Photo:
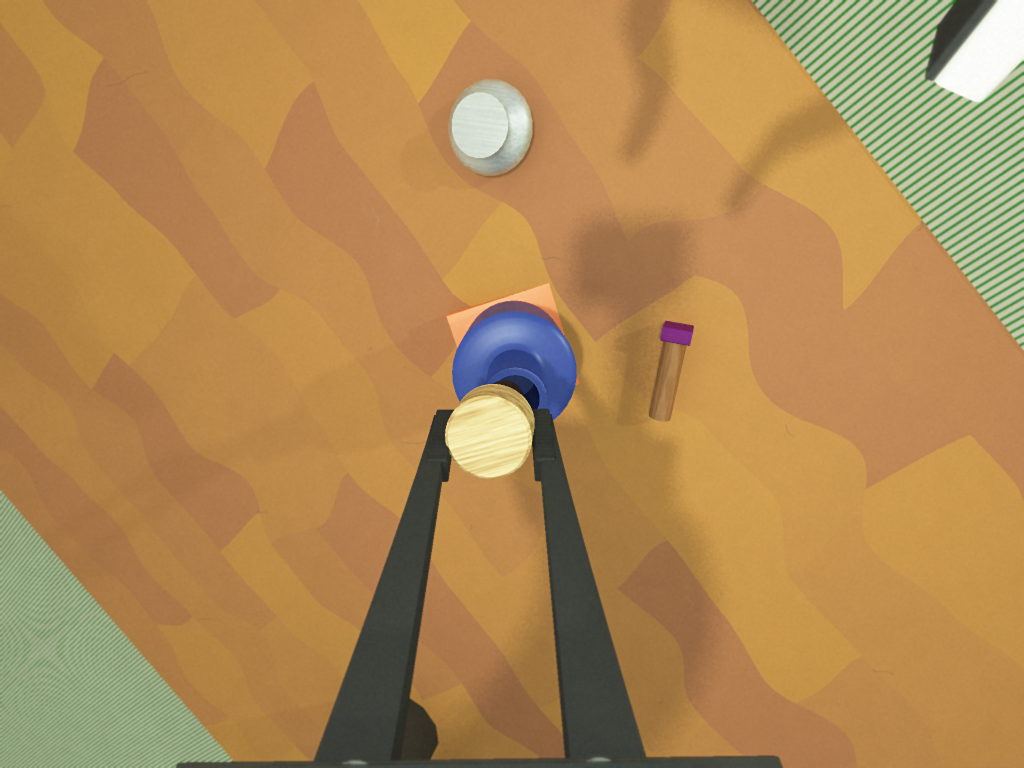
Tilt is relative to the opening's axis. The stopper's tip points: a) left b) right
b
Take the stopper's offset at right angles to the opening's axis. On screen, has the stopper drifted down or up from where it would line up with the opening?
Up
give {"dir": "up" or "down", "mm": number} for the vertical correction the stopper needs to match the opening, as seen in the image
{"dir": "down", "mm": 2.3}
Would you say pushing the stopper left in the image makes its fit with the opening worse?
Yes
